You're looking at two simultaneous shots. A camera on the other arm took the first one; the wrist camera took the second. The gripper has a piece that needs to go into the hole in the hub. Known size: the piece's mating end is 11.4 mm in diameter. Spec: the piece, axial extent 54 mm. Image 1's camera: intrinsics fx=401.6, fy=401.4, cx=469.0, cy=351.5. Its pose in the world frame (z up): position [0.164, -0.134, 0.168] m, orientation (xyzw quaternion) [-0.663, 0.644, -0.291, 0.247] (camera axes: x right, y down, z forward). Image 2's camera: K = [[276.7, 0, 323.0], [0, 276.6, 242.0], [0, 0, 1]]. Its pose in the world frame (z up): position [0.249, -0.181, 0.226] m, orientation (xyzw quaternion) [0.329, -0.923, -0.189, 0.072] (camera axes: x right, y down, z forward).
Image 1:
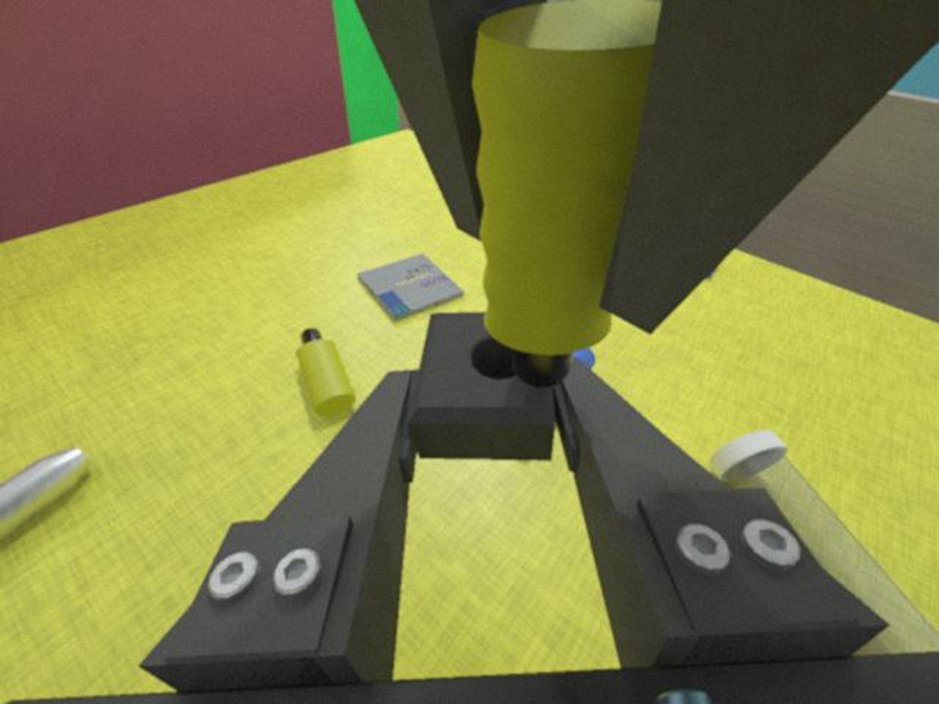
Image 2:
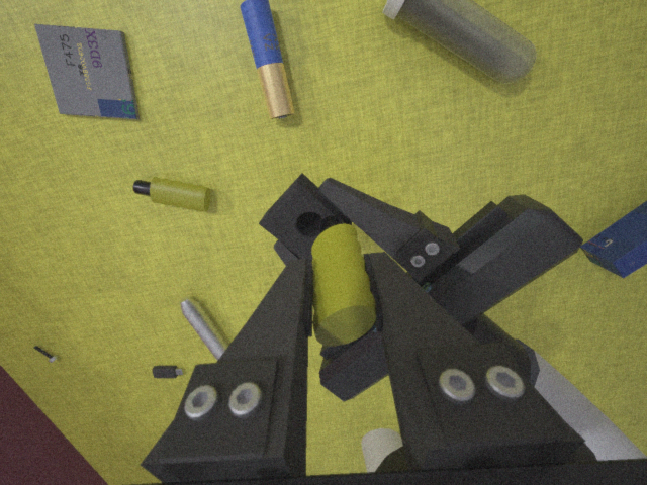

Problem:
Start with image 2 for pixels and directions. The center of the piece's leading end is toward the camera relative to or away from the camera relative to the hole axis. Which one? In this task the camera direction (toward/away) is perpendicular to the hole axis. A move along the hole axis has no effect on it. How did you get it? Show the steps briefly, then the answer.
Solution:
Image 2: tip at (331, 226), hole at (310, 225)
Image 1: tip at (540, 364), hole at (500, 355)
Let g be the gap along the axis, d the offset away from image 2's camera, and s the offset to the right in image 2
s ≈ 9.5 mm
In image 2 it looks -2.2 mm out along the axis: 0.47 g + 0.88 d - 0.07 s = -2.2
In image 1 it looks -2.2 mm out along the axis: 0.7 g - 0.34 d - 0.63 s = -2.2
Solving: g = 3.6 mm, d = -3.7 mm
Answer: toward
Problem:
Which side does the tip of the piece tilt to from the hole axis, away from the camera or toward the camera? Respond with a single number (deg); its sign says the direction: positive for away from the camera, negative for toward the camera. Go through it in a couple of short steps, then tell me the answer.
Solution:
Tip at (331, 226)
50 mm back along its center line: (343, 315)
If it were straight, that would be at (320, 306)
The difference has a component of 5.4 px away from the camera
At about 2.56 px/mm, that's 5.4 / 2.56 = 2.1 mm
Its tail end leans asin(2.1 / 50) = 2° that way, so its tip points toward the camera
Answer: -2
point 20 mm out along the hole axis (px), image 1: (496, 279)
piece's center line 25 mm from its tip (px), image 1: (554, 269)
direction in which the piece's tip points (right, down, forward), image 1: [0.06, 0.59, 0.81]
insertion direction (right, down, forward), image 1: [0.09, 0.70, 0.71]
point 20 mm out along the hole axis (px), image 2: (303, 248)
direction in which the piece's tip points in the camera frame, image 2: [-0.04, -0.57, 0.82]
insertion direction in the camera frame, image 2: [0.09, -0.50, 0.86]
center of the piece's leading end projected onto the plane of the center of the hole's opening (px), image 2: (332, 222)
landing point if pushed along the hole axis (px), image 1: (539, 376)
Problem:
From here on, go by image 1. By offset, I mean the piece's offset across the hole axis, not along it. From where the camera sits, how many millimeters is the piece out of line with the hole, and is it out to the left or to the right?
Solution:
8.2 mm, to the right
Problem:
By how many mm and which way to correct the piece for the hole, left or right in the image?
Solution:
8.2 mm left
